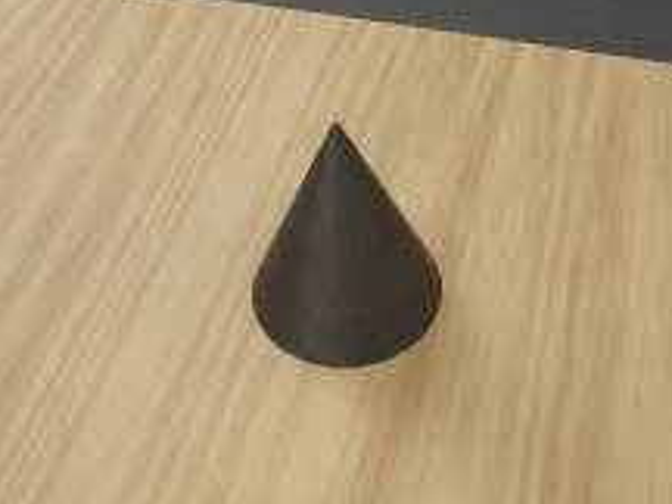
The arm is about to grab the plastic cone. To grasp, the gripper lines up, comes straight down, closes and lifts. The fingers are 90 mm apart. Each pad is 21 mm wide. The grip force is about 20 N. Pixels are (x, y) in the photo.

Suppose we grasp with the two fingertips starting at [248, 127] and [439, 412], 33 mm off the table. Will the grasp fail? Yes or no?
No
